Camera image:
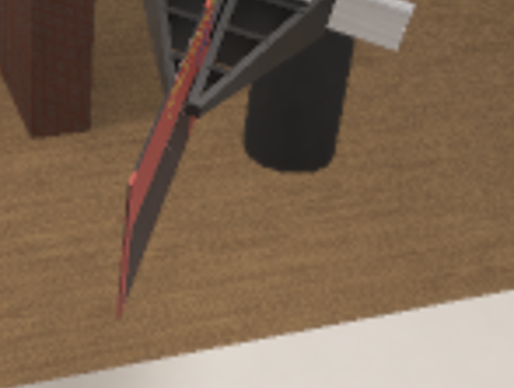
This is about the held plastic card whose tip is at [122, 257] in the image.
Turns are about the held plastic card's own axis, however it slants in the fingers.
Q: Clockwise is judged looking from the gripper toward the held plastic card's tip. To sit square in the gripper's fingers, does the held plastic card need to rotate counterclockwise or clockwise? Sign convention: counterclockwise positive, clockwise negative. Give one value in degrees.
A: 4
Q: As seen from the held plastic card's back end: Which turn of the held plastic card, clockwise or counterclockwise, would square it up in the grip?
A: Counterclockwise
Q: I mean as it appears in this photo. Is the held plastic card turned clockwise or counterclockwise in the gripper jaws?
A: Counterclockwise
